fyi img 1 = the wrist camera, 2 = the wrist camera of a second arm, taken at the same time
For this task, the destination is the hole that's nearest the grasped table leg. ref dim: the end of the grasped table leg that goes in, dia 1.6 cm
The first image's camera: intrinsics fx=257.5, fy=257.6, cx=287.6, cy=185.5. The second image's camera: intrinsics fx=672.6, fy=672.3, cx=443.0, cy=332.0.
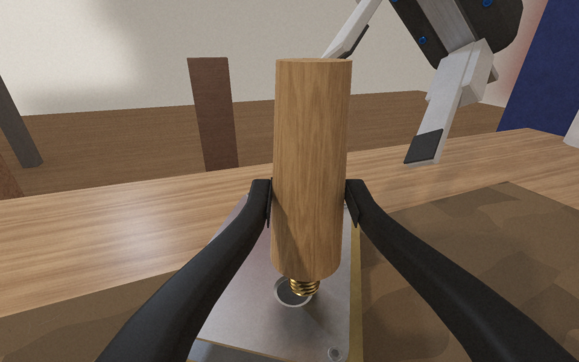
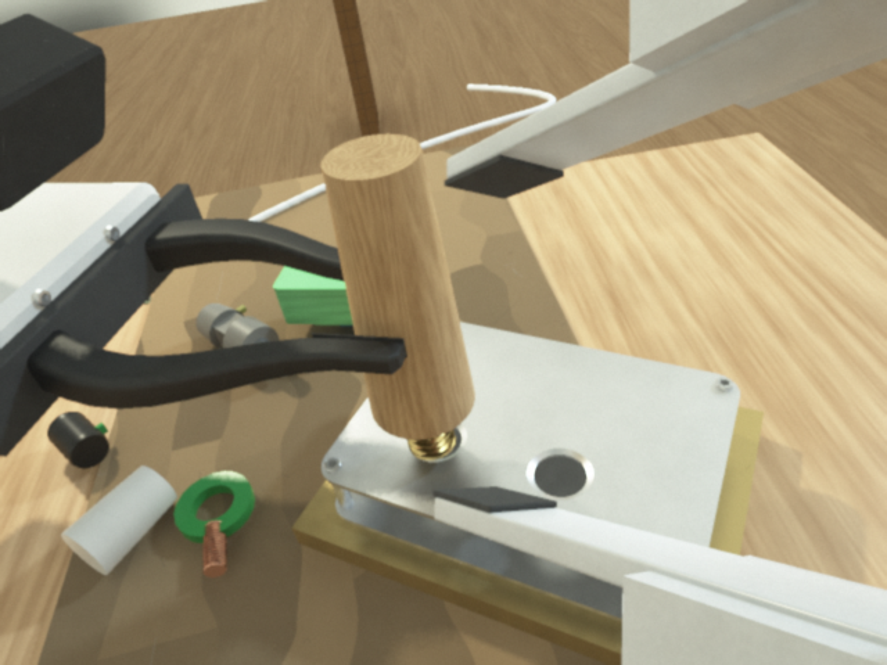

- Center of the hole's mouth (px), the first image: (293, 289)
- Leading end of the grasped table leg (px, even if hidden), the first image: (304, 284)
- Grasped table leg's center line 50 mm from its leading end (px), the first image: (307, 199)
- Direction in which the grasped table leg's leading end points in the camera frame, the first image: [0.00, 0.88, 0.48]
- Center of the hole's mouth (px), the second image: (437, 438)
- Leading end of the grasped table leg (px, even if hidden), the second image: (432, 443)
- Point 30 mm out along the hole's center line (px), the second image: (423, 373)
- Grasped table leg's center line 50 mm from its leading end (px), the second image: (407, 325)
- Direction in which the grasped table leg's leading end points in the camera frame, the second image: [0.13, 0.76, 0.63]
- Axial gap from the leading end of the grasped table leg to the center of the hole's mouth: 3.8 mm
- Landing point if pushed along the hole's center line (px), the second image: (433, 450)
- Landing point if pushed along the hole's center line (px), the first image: (303, 289)

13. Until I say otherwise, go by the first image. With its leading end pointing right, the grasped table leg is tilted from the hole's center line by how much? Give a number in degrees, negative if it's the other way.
0

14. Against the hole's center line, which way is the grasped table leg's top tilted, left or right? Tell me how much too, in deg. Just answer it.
0°

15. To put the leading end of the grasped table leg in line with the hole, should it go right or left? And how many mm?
Left, 5.4 mm
